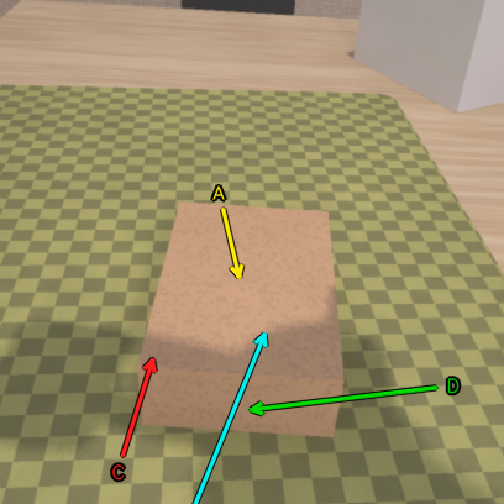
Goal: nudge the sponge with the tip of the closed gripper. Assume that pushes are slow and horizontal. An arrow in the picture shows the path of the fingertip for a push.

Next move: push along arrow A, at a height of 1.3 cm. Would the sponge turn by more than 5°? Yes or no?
No

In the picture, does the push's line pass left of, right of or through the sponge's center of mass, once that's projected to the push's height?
Through it

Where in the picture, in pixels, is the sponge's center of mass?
(246, 304)

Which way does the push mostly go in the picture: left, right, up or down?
down

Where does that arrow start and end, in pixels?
From (223, 209) to (238, 276)
